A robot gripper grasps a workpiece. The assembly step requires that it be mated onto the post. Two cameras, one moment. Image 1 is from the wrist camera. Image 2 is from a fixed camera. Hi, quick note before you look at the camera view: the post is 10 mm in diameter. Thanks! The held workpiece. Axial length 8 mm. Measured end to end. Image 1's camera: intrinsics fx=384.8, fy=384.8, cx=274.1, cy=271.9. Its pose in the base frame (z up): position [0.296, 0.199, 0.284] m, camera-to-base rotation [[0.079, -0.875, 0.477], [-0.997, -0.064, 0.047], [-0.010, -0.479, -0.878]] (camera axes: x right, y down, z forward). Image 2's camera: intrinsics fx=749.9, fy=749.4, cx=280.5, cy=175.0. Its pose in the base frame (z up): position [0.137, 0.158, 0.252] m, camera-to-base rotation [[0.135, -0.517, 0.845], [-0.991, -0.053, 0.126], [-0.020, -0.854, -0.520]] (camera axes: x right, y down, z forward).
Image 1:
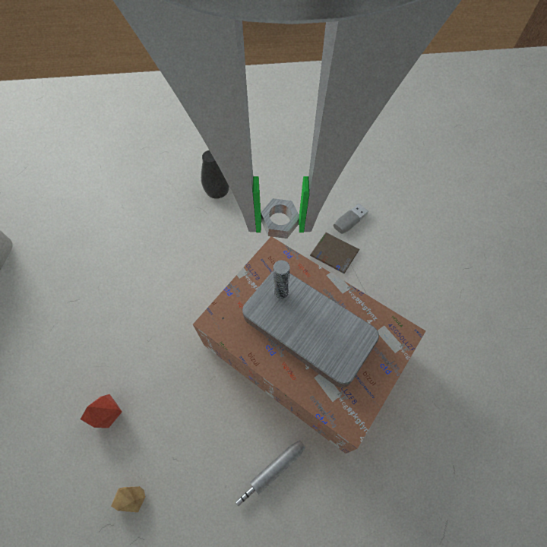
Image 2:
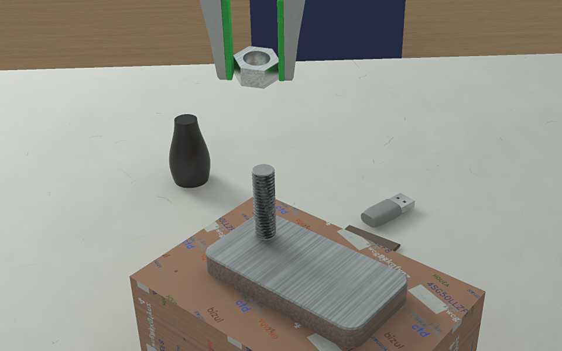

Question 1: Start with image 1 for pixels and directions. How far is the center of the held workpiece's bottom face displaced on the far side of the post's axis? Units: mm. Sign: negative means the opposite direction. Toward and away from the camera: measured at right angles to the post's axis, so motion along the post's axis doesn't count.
0.8
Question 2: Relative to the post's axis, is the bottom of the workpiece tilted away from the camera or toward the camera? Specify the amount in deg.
away, 10 degrees
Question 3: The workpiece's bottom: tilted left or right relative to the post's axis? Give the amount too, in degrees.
left, 4 degrees
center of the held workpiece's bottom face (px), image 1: (279, 222)
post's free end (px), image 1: (281, 267)
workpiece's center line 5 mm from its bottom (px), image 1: (280, 218)
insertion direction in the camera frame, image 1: [0.01, 0.48, 0.88]
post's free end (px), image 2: (263, 169)
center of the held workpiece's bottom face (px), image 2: (256, 76)
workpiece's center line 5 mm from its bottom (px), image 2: (256, 65)
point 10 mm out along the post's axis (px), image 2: (262, 148)
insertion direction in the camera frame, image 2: [0.02, 0.85, 0.52]
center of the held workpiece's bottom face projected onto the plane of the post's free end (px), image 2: (260, 168)
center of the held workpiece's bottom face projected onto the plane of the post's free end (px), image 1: (279, 265)
